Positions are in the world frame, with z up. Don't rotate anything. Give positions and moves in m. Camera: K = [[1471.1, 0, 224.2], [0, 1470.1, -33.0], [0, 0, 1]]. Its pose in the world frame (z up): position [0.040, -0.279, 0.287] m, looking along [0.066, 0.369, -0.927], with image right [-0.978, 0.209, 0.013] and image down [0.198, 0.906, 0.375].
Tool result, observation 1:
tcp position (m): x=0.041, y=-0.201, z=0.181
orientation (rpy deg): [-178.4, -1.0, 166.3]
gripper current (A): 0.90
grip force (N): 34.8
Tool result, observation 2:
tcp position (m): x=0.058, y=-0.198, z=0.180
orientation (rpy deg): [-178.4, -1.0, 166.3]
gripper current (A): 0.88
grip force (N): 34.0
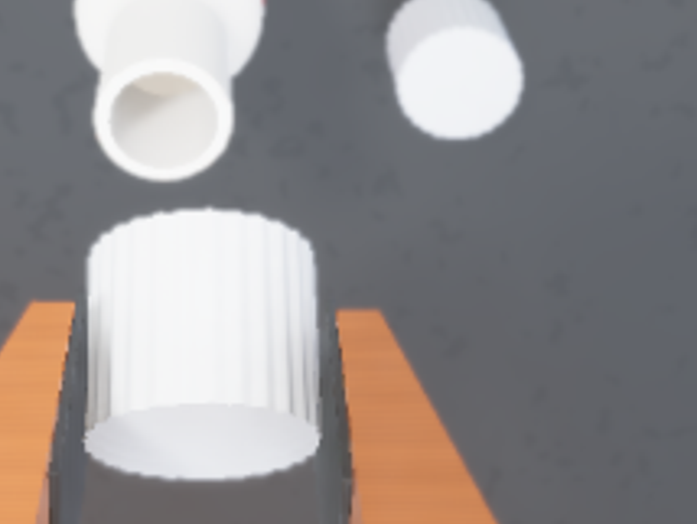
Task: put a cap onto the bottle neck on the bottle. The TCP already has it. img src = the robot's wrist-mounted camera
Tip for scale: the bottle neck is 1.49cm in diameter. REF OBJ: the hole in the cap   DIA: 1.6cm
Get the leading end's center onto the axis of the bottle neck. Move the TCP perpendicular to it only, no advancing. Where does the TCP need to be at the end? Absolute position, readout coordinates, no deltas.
x=0.062, y=-0.200, z=0.180
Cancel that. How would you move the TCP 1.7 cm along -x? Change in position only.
x=-0.017, y=0.000, z=0.000
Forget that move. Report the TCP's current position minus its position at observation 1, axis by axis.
x=0.017, y=0.003, z=-0.001
